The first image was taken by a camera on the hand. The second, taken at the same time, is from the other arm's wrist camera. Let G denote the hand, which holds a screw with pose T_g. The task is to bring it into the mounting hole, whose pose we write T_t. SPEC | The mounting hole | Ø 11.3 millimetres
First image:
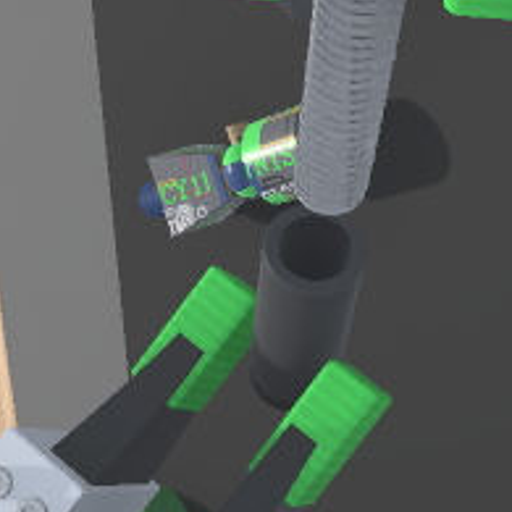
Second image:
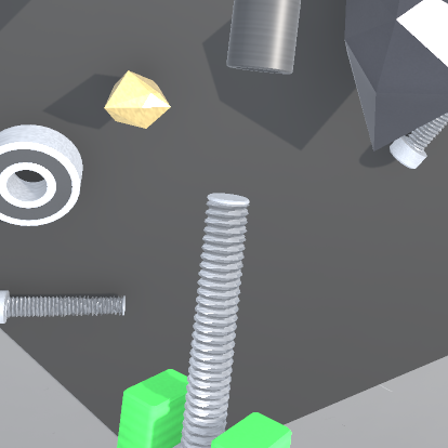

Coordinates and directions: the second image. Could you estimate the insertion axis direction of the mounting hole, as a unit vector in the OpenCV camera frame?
[0.12, -0.99, 0.03]
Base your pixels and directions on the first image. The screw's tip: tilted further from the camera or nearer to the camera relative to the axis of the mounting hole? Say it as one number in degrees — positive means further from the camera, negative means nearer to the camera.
0
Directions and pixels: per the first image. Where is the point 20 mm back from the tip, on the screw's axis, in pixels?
(343, 95)
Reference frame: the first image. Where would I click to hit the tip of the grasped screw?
(329, 184)
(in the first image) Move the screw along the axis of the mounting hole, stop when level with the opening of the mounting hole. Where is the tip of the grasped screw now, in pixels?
(310, 289)
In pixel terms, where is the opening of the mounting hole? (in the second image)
(259, 70)
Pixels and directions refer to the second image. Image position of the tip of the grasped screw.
(228, 197)
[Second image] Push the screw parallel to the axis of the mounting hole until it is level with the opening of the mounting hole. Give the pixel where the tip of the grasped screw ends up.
(243, 67)
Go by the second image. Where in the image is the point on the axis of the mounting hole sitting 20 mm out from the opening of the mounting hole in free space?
(249, 153)
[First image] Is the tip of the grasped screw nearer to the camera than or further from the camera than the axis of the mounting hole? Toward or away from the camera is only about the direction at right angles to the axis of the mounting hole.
Nearer
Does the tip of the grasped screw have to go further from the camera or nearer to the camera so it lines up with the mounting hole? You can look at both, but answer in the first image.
Further
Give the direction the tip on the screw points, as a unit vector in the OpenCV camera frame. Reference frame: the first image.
[-0.02, 0.47, 0.88]
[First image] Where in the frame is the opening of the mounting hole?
(314, 247)
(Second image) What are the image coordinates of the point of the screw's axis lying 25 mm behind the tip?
(216, 307)
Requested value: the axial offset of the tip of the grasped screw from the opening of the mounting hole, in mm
30 mm
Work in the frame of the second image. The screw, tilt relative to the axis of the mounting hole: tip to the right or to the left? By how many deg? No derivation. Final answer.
Left, 1 deg
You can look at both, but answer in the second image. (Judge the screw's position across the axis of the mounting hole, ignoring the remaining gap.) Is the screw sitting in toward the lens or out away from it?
in
